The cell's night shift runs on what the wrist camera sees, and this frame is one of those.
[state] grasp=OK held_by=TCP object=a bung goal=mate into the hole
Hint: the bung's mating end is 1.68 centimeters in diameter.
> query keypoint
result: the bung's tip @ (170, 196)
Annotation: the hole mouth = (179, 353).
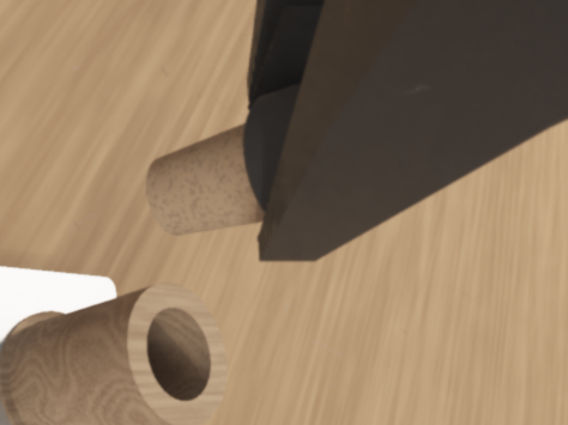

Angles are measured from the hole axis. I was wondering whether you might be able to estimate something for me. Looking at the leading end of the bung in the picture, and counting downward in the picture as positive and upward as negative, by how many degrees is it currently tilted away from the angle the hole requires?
-5°
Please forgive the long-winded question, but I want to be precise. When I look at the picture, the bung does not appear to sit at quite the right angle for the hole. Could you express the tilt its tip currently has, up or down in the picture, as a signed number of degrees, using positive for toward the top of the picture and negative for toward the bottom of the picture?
+5°
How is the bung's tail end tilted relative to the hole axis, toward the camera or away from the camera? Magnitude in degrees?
away, 4°
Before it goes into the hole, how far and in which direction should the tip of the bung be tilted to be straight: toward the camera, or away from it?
4° away from the camera
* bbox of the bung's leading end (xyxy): [145, 157, 193, 235]
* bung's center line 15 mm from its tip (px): (241, 176)
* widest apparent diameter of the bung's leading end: 80 px
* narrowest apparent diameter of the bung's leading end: 45 px
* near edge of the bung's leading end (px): (147, 200)
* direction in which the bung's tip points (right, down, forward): [-0.74, 0.16, 0.65]
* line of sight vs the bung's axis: 56°
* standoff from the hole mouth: 7.6 mm
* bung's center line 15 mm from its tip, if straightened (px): (236, 169)
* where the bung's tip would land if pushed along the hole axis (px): (141, 208)
